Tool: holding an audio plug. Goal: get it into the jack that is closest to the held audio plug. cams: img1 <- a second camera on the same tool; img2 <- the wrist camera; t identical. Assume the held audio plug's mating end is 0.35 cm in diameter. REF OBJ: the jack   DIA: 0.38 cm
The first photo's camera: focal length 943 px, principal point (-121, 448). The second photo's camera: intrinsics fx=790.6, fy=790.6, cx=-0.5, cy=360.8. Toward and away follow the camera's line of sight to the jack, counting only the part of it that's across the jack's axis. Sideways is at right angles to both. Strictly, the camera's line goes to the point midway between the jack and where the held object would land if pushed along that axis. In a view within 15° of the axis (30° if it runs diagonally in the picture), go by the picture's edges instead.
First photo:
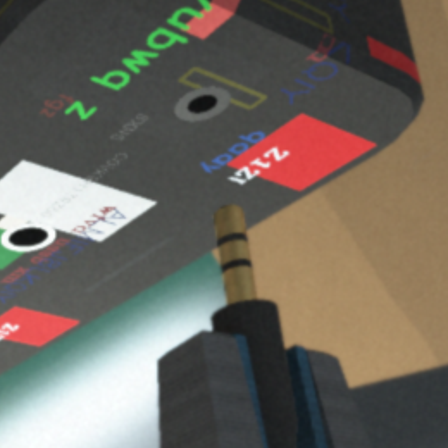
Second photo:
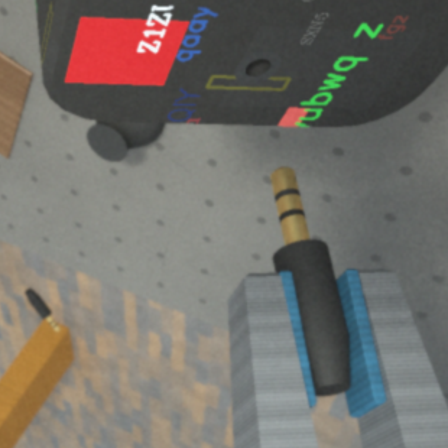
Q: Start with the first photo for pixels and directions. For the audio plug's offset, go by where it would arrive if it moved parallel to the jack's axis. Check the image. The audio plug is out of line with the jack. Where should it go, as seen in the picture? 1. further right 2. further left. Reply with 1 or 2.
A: 2
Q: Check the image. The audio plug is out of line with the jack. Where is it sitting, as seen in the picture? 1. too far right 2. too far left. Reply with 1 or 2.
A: 1
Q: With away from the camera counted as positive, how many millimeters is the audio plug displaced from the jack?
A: -2.7 mm
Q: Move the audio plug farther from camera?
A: Yes
